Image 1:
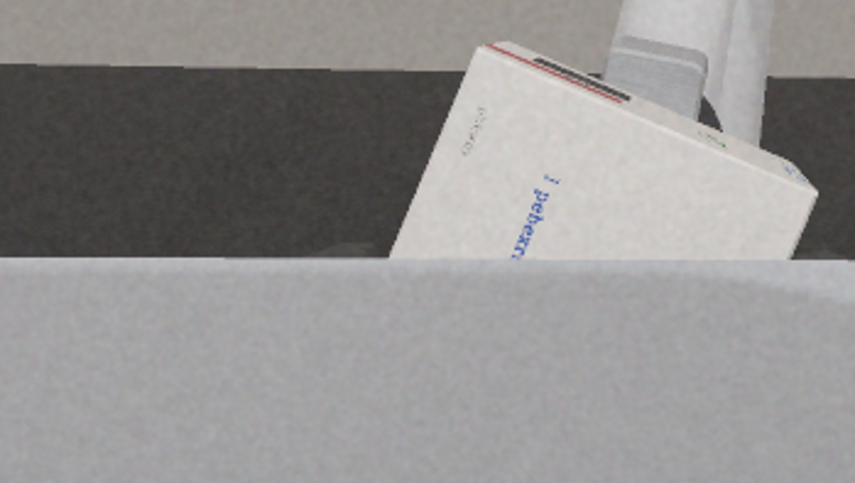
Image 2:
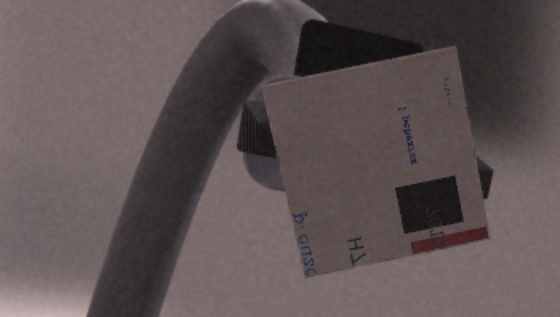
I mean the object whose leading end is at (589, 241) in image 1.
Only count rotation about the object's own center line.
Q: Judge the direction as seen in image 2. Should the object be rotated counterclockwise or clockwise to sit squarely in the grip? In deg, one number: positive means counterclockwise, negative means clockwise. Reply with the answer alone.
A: -23
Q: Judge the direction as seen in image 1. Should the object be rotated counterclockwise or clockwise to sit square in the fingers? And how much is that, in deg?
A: 23° counterclockwise
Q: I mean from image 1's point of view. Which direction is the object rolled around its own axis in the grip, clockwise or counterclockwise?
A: clockwise
